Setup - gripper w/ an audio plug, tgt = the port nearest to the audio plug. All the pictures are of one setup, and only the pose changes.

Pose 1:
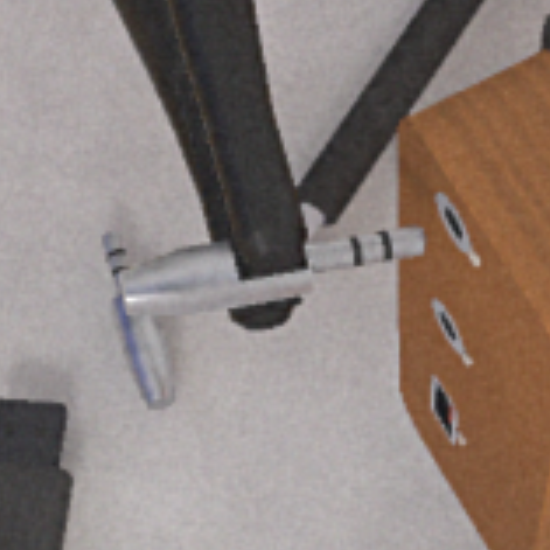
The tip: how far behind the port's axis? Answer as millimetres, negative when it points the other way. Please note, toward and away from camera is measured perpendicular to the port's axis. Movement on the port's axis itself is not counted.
-2
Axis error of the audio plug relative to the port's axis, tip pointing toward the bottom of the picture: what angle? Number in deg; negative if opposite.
16

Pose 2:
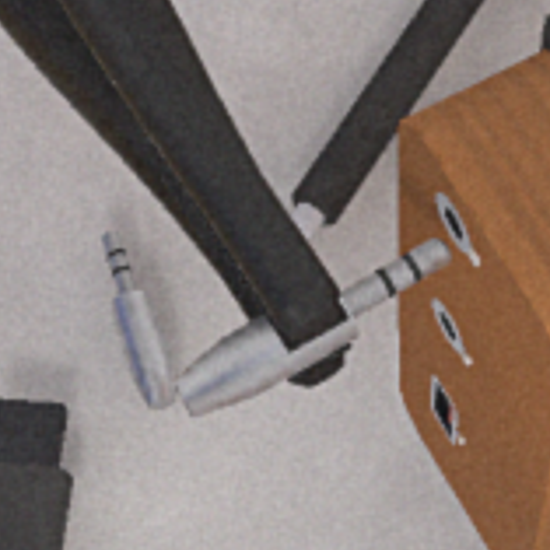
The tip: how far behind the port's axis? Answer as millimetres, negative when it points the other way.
-1
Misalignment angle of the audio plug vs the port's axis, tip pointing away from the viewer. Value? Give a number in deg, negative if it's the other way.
0
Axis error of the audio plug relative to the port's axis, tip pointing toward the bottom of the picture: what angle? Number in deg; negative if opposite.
-3

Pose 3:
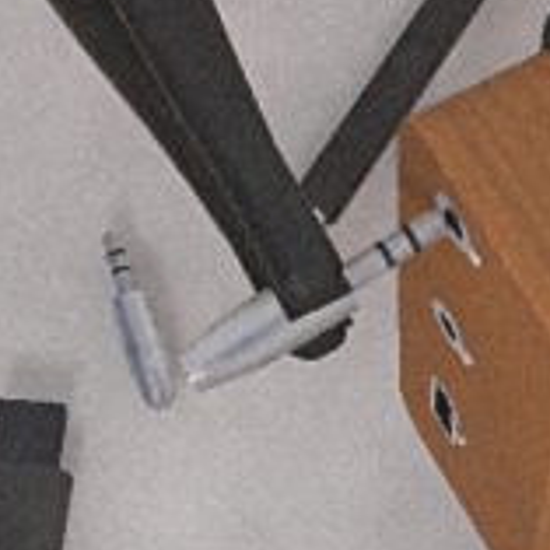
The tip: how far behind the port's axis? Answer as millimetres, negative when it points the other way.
1
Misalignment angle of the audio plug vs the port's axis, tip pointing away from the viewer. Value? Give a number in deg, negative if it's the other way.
-4
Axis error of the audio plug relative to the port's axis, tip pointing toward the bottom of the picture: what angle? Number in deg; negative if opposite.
-4
